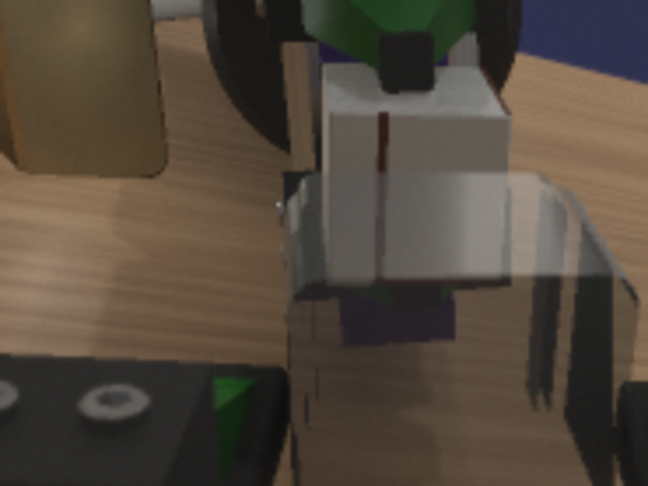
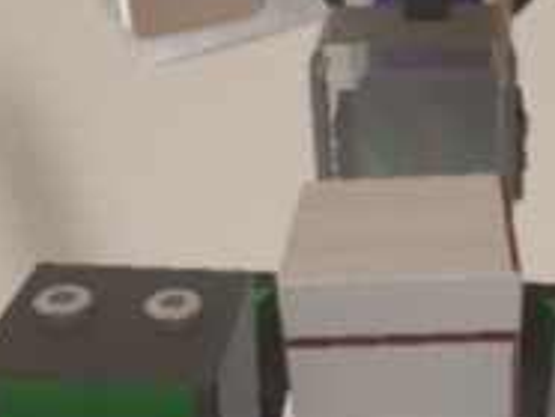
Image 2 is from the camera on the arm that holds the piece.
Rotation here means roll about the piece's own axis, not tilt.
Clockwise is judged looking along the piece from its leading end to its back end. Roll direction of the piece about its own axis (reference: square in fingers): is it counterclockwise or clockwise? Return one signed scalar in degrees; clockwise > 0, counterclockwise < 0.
5

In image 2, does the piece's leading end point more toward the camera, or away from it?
away

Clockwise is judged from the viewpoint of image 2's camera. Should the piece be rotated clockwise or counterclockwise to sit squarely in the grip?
clockwise
